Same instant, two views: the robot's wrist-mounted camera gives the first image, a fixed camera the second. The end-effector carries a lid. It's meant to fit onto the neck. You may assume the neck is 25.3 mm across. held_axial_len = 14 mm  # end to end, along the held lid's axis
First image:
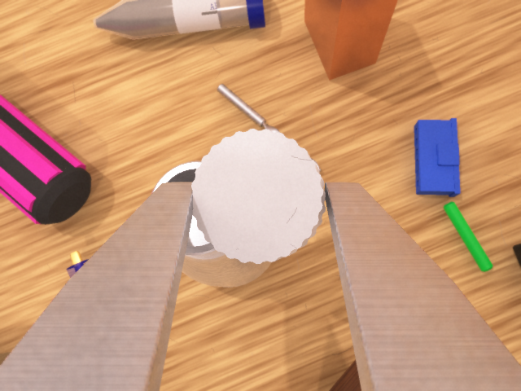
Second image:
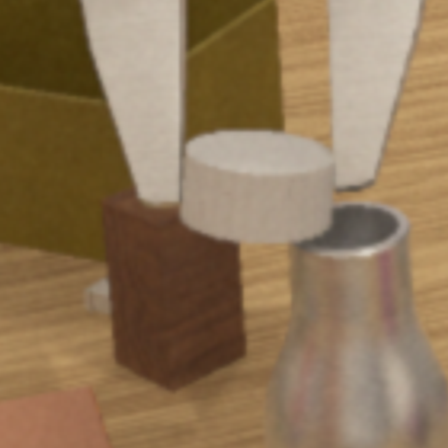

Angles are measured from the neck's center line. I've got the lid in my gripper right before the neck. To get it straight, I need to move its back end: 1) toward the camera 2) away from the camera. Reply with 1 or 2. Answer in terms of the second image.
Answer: 1
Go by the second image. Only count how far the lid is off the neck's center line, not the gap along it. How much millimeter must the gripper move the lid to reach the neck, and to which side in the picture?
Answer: 18.8 mm to the right
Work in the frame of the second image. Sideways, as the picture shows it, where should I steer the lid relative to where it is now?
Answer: Further right
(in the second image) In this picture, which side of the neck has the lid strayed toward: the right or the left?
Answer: It has strayed toward the left.
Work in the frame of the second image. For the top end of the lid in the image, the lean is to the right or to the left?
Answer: right
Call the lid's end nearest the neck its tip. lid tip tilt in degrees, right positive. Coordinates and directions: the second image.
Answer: -7
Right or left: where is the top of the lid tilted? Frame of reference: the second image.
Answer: right
